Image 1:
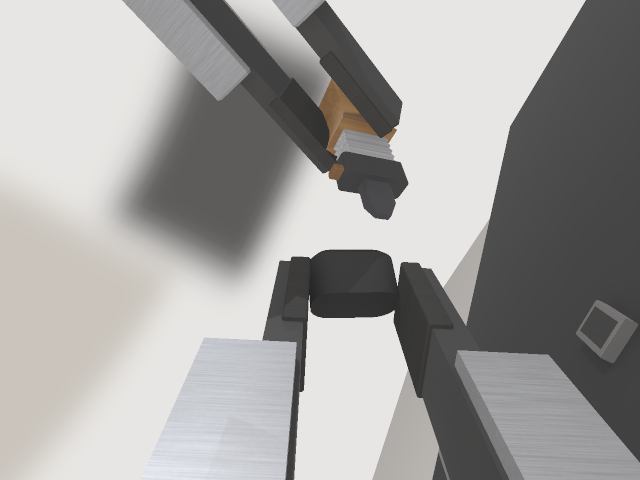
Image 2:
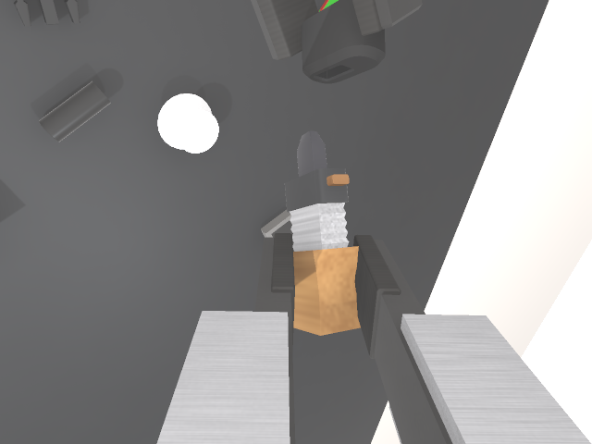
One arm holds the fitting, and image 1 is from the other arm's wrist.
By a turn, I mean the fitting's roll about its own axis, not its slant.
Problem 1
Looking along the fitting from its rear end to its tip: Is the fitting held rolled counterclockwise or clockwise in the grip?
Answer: clockwise
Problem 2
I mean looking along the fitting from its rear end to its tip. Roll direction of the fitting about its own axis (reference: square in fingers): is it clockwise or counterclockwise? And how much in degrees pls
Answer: clockwise, 25°
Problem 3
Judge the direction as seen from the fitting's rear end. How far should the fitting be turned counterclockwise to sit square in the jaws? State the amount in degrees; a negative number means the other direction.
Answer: 25
